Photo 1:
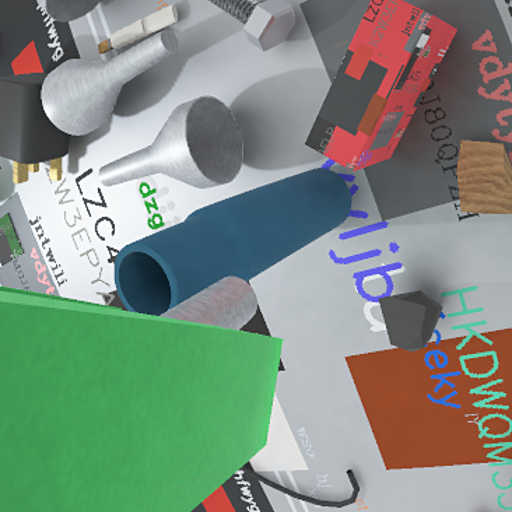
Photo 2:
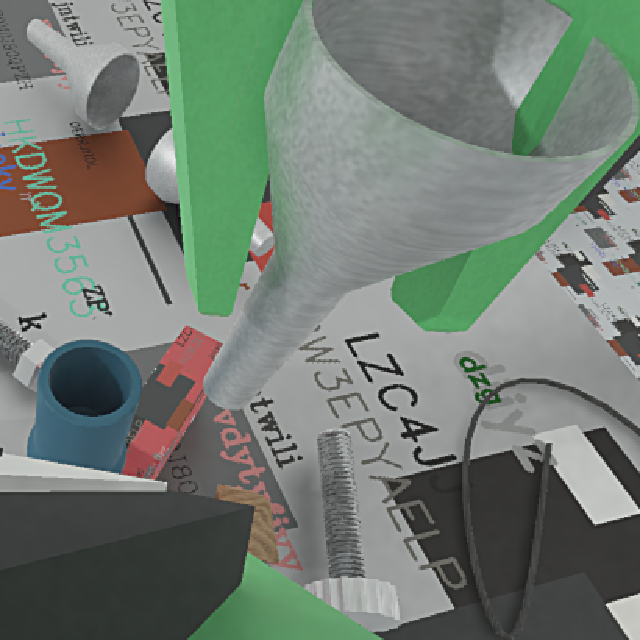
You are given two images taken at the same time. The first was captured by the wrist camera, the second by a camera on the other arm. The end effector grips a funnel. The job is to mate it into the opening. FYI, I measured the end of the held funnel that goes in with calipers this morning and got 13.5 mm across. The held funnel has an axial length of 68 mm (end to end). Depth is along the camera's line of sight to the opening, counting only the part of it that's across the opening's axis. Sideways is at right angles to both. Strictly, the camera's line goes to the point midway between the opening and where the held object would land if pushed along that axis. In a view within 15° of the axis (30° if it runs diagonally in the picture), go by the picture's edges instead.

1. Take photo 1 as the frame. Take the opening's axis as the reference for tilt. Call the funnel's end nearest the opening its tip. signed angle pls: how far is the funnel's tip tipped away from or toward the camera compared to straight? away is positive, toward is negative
+4°

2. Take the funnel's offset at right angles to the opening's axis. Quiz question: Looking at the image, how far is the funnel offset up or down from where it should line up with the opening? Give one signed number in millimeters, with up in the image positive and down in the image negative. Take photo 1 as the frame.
-13.6 mm

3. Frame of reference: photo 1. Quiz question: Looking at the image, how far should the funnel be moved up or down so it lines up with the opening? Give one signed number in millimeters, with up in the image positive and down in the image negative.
+13.6 mm

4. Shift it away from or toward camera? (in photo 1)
Away
